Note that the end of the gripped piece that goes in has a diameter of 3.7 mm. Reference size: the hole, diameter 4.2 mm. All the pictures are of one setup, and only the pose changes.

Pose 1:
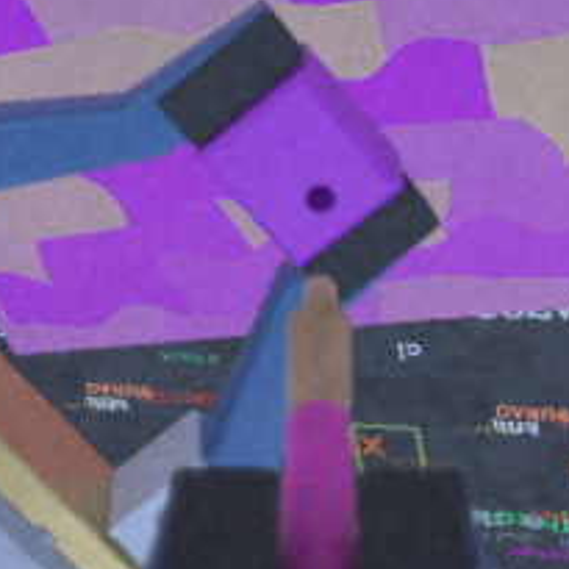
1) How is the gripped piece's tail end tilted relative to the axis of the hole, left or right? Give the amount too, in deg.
0°
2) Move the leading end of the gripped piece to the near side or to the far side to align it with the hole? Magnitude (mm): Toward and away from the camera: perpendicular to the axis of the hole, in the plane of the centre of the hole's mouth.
0.0 mm
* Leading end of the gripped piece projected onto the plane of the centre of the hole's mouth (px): (320, 199)
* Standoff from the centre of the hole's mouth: 29.0 mm

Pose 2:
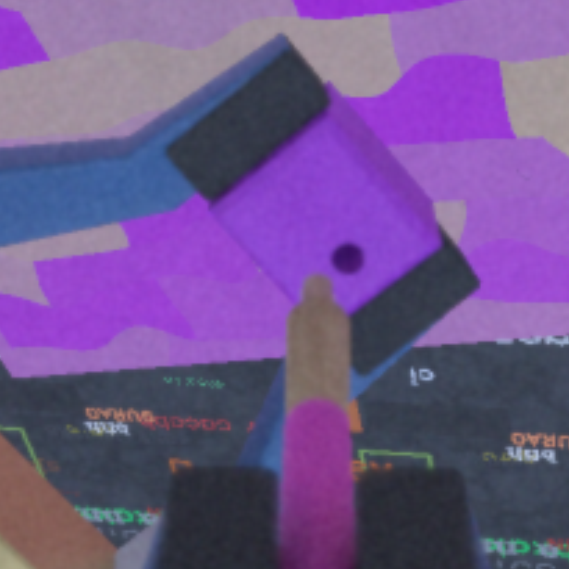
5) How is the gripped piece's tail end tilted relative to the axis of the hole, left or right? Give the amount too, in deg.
0°
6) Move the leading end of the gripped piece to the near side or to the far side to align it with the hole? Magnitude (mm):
Near side, 0.3 mm
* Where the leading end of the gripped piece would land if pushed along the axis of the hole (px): (318, 262)
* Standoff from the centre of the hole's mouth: 7.2 mm

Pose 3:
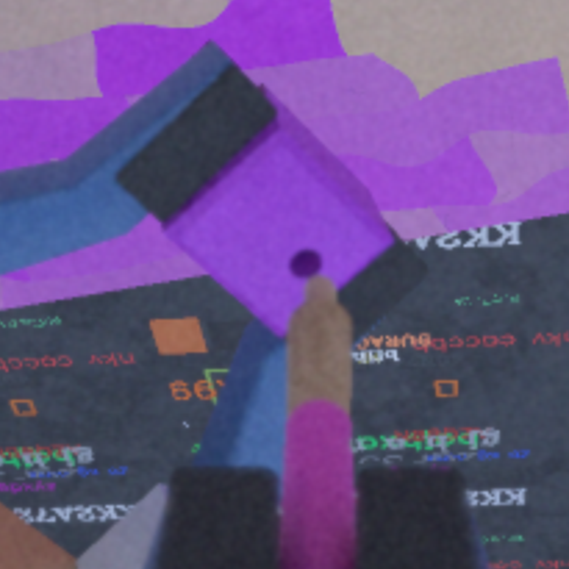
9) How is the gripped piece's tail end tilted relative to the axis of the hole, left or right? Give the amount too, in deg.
Left, 9°
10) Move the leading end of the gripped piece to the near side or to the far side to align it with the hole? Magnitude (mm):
Far side, 1.2 mm
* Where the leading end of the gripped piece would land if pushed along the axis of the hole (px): (306, 254)
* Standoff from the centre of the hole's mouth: 8.7 mm

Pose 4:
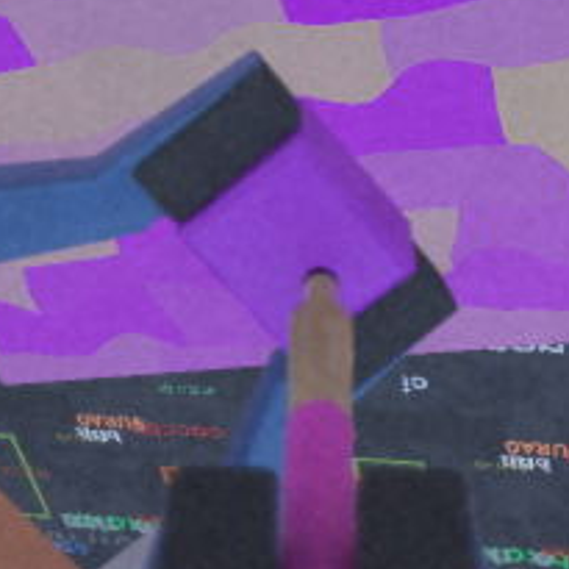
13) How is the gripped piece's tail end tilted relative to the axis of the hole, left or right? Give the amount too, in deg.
0°
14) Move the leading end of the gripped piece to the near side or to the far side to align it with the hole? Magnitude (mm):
Far side, 0.1 mm
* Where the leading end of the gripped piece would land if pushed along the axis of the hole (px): (321, 281)
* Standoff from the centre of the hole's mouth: 1.7 mm

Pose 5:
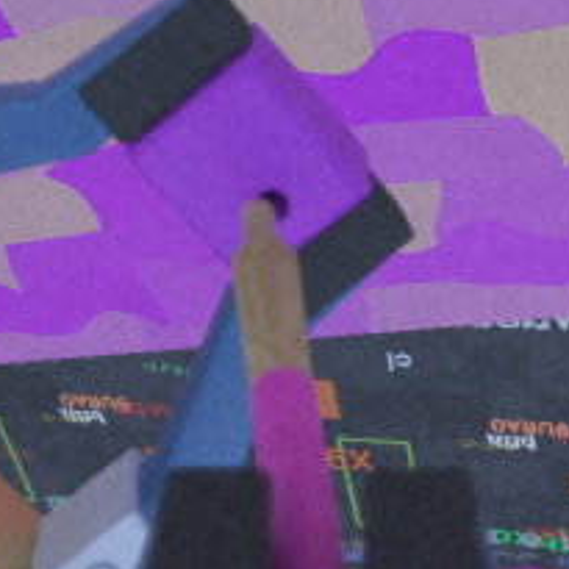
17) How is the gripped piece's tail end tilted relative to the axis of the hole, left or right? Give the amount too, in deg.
Right, 8°
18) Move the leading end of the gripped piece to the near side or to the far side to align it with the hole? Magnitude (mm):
Far side, 0.2 mm
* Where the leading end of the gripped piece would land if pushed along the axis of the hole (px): (258, 202)
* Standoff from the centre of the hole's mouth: 3.0 mm

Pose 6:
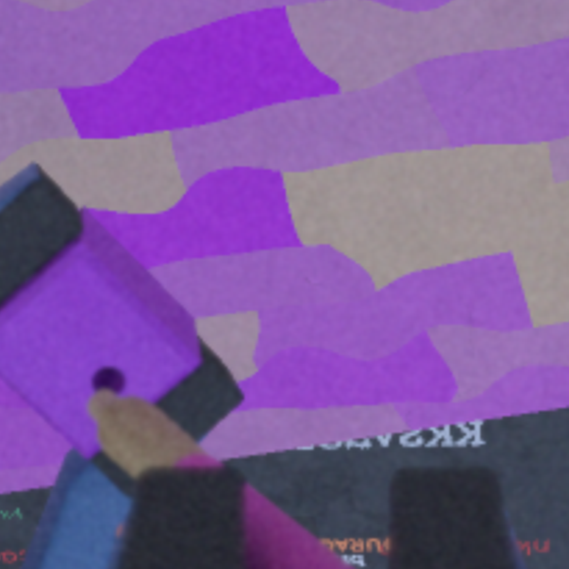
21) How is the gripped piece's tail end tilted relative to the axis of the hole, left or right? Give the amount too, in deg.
Right, 16°
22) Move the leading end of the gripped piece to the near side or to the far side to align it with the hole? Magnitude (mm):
Far side, 1.9 mm
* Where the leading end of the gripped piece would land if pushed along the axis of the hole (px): (103, 367)
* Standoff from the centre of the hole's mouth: 10.9 mm
